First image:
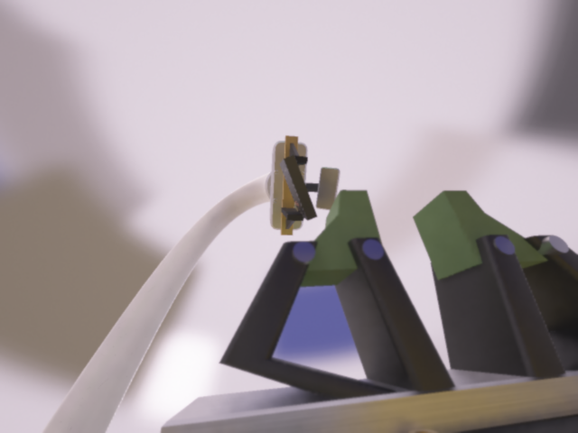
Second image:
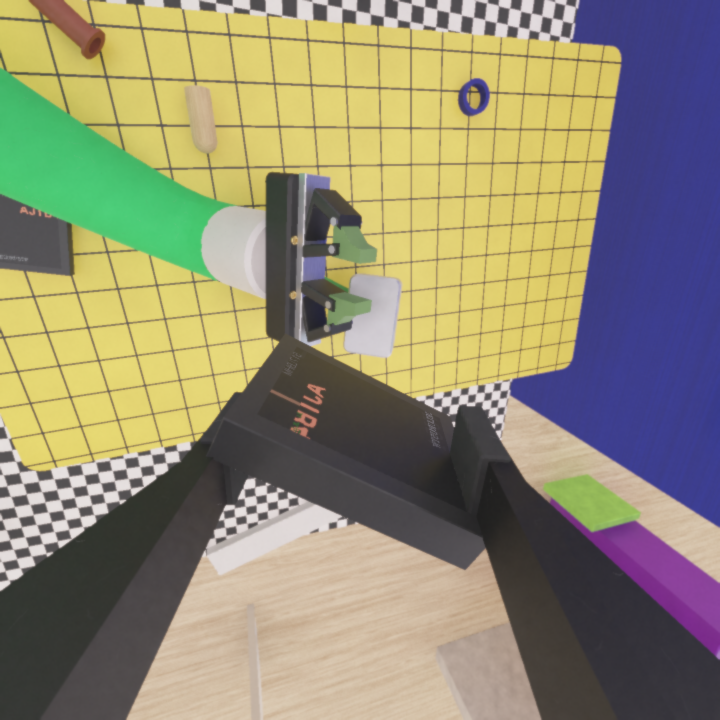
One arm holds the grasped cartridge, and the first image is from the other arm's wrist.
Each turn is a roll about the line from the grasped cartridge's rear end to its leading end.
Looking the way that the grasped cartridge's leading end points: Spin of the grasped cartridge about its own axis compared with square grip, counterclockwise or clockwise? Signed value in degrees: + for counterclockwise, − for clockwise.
-24.7
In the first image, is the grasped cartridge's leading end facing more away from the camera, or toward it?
Toward
